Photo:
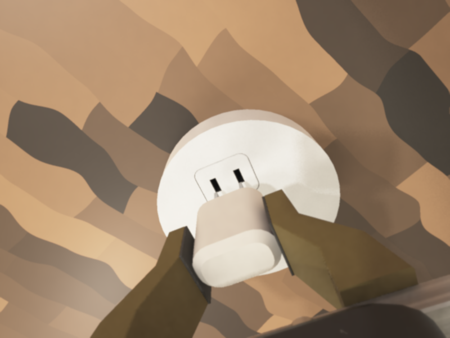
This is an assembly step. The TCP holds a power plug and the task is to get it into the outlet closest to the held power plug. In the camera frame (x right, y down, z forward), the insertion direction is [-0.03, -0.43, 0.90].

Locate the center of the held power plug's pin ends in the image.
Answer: (230, 192)

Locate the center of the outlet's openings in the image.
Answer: (227, 180)

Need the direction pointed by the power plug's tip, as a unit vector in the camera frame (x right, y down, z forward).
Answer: [-0.03, -0.41, 0.91]

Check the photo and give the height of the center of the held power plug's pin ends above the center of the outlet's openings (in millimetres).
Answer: 7.5 mm

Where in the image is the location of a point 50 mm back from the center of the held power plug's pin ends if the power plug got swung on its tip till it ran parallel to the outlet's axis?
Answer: (237, 267)

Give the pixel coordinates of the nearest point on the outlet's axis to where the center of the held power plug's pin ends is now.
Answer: (227, 188)

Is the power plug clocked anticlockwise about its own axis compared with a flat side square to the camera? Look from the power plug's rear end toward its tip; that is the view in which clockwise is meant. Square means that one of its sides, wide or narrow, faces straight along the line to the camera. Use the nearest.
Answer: yes

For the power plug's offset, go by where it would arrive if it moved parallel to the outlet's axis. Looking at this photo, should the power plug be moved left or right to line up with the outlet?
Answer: It should be moved left.

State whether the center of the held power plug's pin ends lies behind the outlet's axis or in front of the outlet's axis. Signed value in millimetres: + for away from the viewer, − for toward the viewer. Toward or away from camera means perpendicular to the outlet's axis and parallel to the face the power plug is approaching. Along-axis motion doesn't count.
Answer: 2.5

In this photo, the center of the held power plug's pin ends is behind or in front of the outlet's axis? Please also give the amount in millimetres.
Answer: behind, 2.5 mm

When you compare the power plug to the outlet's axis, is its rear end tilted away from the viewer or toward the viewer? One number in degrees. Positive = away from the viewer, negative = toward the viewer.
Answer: -1
